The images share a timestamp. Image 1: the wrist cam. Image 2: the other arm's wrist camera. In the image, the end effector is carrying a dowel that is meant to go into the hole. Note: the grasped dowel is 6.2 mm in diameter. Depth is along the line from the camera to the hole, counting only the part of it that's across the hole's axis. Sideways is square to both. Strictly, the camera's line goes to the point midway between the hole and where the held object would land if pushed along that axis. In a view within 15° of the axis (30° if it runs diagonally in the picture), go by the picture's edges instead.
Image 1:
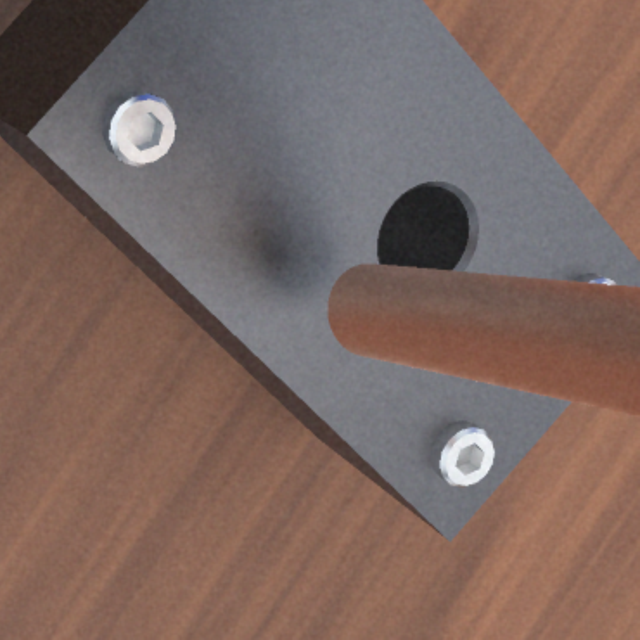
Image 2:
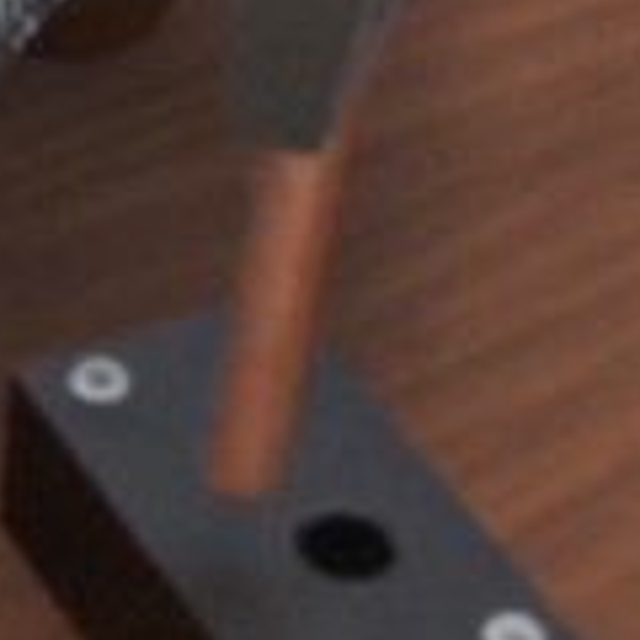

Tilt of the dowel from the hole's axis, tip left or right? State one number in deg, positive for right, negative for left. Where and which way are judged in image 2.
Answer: -1
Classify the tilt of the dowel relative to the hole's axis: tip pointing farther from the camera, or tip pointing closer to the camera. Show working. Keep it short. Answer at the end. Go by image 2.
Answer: If it were straight, the dowel would be seen about 46° from end-on
It's seen about 60° from end-on
Its rear end leans 60 - 46 = 14° farther from the camera, so its tip points closer to the camera
So: closer
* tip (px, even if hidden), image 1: (365, 309)
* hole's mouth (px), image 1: (428, 238)
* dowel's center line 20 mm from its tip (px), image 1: (596, 344)
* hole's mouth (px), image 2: (346, 542)
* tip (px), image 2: (236, 478)
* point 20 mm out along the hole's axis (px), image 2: (386, 357)
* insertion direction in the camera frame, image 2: [-0.11, 0.70, 0.71]
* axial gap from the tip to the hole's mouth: 6.1 mm
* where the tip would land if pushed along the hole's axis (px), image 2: (226, 532)
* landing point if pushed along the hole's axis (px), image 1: (314, 281)
